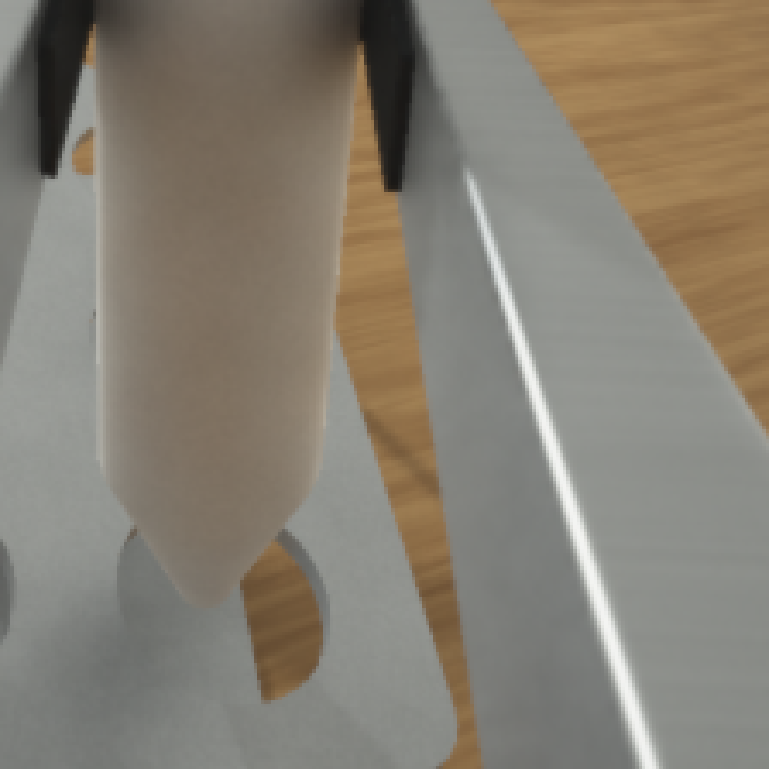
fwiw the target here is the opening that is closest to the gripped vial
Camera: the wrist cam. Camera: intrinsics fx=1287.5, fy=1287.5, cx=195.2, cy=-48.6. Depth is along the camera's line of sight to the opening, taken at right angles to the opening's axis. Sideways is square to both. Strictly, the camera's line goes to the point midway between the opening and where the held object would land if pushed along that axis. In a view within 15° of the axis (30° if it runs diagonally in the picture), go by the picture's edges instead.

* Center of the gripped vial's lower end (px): [204, 585]
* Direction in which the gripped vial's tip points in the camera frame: [-0.02, 0.91, 0.42]
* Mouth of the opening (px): [224, 592]
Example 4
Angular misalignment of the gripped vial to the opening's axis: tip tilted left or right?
Right
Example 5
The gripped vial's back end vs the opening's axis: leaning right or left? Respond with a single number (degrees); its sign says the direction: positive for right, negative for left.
-14.2
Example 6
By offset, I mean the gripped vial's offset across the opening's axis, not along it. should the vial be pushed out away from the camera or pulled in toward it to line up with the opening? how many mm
pushed out away from the camera, 1.2 mm
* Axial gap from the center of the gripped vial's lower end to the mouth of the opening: 1.0 mm
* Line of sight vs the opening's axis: 37.7°
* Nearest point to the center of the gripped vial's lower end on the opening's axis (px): [226, 588]
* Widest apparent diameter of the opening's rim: 231 px
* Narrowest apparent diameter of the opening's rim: 189 px
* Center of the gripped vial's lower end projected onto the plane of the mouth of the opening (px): [202, 589]
